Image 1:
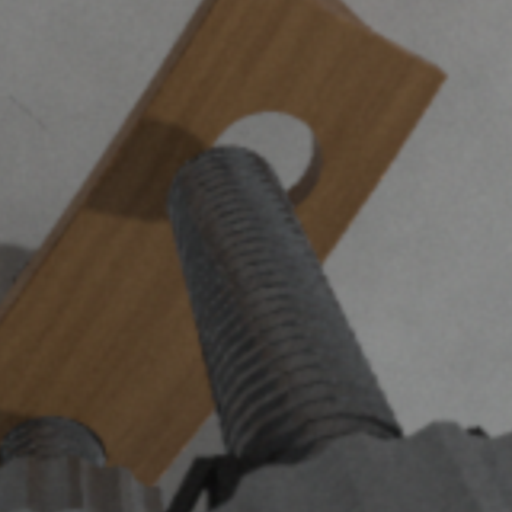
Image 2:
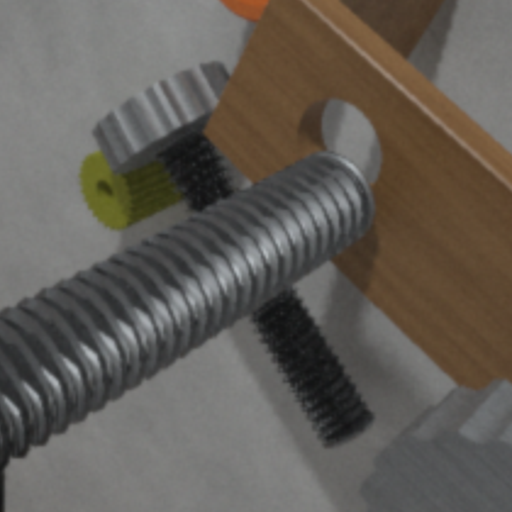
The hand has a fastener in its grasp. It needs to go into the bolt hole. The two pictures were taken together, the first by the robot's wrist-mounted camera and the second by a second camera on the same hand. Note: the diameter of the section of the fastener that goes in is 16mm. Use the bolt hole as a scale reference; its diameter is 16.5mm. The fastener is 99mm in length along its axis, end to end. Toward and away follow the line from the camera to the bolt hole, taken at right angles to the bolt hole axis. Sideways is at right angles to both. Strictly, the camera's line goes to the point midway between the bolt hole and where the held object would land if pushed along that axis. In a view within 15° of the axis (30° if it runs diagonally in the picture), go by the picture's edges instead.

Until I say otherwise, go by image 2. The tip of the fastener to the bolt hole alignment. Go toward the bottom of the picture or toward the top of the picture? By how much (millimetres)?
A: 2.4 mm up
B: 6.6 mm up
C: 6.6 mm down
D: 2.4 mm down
B
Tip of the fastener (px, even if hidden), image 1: [223, 194]
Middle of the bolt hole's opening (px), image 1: [265, 166]
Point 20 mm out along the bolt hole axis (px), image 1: [291, 221]
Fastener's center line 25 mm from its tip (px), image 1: [251, 274]
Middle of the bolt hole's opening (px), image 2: [338, 148]
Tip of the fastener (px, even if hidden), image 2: [336, 196]
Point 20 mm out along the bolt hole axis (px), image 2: [257, 189]
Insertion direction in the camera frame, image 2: [0.58, -0.22, 0.79]
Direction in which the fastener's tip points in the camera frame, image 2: [0.57, -0.22, 0.79]
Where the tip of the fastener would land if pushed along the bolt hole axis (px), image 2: [350, 188]
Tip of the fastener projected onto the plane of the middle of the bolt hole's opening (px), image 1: [219, 184]
